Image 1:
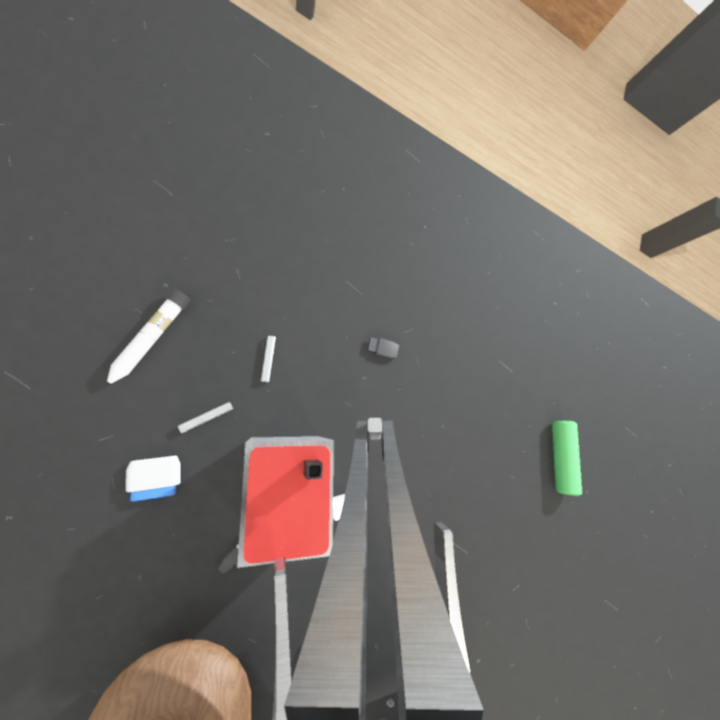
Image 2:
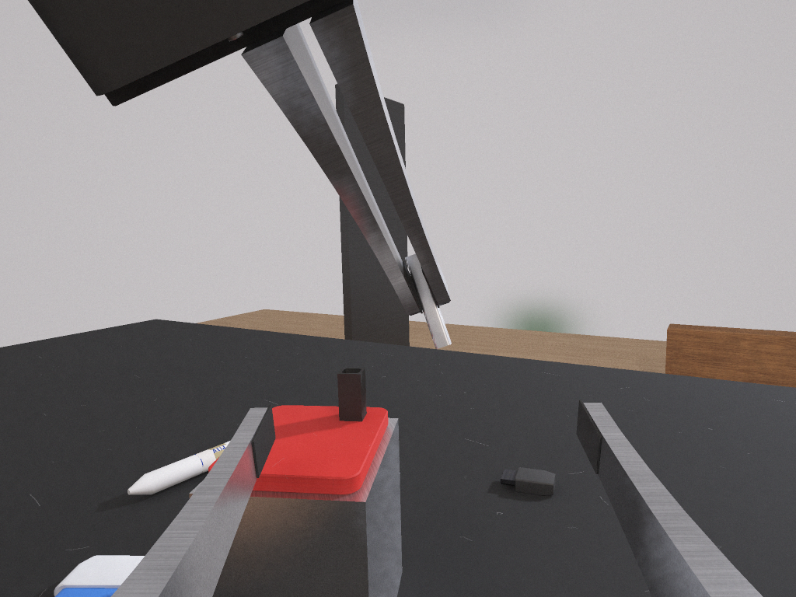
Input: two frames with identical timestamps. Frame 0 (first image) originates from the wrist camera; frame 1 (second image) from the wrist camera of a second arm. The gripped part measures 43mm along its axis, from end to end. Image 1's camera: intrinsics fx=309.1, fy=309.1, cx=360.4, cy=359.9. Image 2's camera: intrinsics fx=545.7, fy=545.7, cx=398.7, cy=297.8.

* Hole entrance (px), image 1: (314, 471)
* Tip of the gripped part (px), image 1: (375, 433)
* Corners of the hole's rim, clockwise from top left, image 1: (309, 465), (320, 464), (320, 477), (308, 477)
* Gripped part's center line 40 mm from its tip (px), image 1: (374, 425)
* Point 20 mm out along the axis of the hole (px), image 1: (320, 476)
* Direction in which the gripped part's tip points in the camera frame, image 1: [0.04, 0.33, 0.94]
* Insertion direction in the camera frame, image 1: [-0.28, 0.19, 0.94]
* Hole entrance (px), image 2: (351, 370)
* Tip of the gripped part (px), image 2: (443, 346)
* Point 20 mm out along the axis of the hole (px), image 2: (349, 323)
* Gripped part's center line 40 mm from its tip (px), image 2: (415, 262)
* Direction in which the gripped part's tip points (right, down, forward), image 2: [0.32, 0.95, -0.05]
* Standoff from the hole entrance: 5.8 mm
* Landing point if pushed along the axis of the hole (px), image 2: (444, 358)
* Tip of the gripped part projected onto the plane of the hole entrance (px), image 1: (372, 433)
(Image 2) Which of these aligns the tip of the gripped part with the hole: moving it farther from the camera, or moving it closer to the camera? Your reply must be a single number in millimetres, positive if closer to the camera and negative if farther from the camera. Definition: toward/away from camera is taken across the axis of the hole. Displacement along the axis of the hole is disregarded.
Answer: 16.4
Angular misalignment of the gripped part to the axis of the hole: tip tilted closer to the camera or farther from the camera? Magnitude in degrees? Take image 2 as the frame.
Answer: Closer, 10.7°
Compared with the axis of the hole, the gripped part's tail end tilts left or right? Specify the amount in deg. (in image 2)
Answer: Left, 17.3°
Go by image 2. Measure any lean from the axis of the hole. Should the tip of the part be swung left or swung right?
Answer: It should be swung left.
